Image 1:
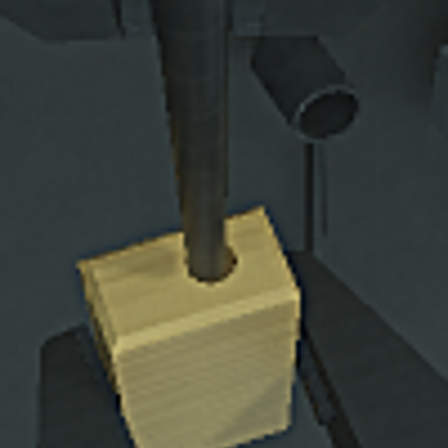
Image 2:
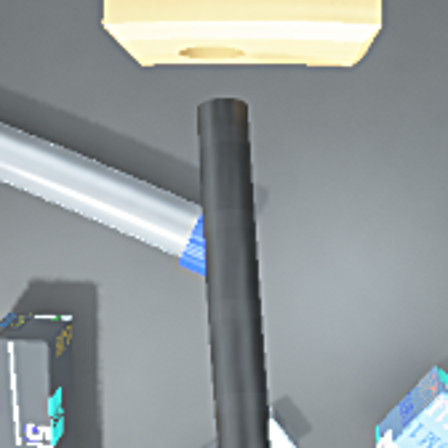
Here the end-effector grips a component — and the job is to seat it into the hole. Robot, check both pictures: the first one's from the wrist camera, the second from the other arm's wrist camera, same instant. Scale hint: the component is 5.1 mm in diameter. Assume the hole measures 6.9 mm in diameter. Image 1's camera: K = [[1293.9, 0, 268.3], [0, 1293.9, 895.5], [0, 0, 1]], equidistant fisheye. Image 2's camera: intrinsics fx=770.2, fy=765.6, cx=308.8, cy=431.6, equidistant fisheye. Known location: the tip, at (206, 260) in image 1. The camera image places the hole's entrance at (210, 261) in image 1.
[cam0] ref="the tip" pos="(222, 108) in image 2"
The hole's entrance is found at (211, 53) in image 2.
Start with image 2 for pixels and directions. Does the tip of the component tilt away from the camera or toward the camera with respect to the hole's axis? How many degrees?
Away, 16 degrees

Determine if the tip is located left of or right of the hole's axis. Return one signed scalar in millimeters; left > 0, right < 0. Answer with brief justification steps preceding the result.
Tip at (222, 108), hole at (211, 53)
Gap along the axis ≈ 6.5 mm
Pushed straight in, it lands at (224, 46)
Its miss has a component of 12.2 px right
Scale that way ≈ 9.78 px/mm
Offset = 12.2 / 9.78 = 1.2 mm
Answer: -1.2

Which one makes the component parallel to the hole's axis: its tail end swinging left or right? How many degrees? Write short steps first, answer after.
Tip at (222, 108)
20 mm back along its center line: (233, 300)
If it were straight, that would be at (219, 302)
The difference has a component of 13.5 px right
At about 10.15 px/mm, that's 13.5 / 10.15 = 1.3 mm
Its tail end leans asin(1.3 / 20) = 4° that way, so its tip points left
Answer: Left, 4 degrees

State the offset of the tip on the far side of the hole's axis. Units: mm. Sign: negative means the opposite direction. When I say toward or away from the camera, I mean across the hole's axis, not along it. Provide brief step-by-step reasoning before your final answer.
Image 2: tip at (222, 108), hole at (211, 53)
Image 1: tip at (206, 260), hole at (210, 261)
Let g be the gap along the axis, d the offset away from image 2's camera, and s the offset to the right in image 2
s ≈ 1.2 mm
In image 2 it looks 5.7 mm out along the axis: 0.98 g + 0.21 d = 5.7
In image 1 it looks 0.2 mm out along the axis: 0.5 g + 0.85 d - 0.19 s = 0.2
Solving: g = 6.5 mm, d = -3.3 mm
Answer: -3.3
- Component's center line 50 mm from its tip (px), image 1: (199, 142)
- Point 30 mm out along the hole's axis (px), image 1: (206, 135)
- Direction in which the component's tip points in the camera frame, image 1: [-0.03, -0.26, 0.96]
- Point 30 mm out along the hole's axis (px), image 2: (207, 330)
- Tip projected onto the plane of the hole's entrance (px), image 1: (207, 284)
